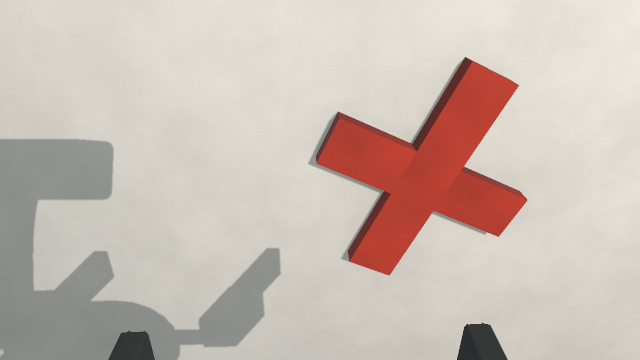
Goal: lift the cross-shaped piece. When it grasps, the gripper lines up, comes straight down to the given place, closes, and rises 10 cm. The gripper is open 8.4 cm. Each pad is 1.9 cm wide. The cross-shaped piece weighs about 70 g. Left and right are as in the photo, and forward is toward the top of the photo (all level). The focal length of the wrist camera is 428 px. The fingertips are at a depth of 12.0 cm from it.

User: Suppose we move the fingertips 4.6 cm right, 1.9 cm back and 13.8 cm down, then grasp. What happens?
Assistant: A finger hits the cross-shaped piece on the way in.

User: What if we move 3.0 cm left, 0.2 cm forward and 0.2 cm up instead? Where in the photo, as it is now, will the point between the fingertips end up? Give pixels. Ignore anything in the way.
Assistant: (196, 351)

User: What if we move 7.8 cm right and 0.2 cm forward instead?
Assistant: (583, 335)
